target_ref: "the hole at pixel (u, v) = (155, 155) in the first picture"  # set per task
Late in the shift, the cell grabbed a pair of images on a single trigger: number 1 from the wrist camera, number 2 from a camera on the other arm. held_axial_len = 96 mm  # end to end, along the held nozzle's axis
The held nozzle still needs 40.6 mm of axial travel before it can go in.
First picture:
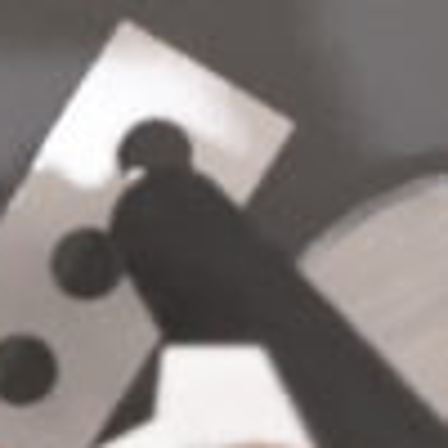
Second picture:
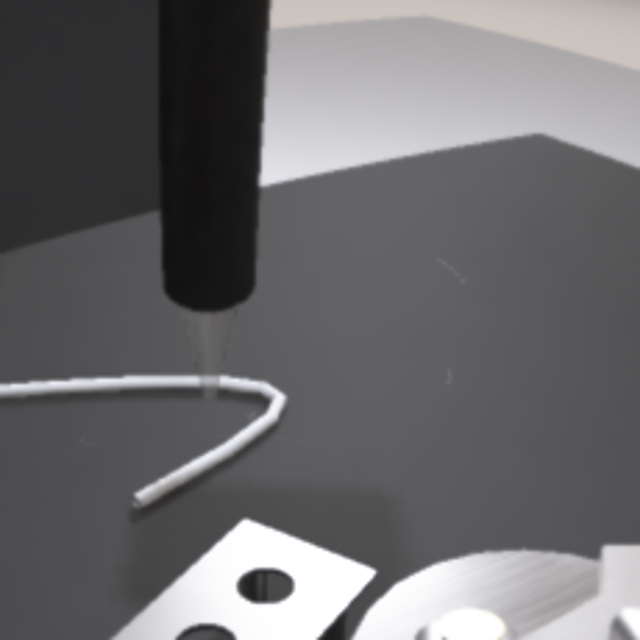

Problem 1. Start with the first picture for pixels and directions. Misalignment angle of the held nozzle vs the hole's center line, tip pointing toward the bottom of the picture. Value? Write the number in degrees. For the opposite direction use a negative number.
-13.9
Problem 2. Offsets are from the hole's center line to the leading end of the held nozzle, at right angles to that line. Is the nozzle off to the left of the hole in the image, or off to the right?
It's off to the left.
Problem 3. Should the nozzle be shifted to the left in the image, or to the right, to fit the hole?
It should be shifted to the right.
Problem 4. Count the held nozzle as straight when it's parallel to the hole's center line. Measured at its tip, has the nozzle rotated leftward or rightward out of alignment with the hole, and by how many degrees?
Leftward, 2.7°
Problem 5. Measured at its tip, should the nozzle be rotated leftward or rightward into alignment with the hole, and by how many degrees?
Rightward, 2.7°
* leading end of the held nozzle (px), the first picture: (134, 177)
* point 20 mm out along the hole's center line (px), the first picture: (177, 151)
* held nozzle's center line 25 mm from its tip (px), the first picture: (176, 234)
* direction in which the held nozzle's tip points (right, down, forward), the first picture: [0.00, -0.35, 0.94]
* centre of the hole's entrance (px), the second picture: (266, 585)
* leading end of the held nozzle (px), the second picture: (209, 394)
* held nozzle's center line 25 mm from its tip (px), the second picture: (209, 262)
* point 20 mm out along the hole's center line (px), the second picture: (265, 493)
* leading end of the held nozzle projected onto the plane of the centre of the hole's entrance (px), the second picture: (218, 597)
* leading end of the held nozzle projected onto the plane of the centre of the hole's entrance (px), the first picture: (97, 180)
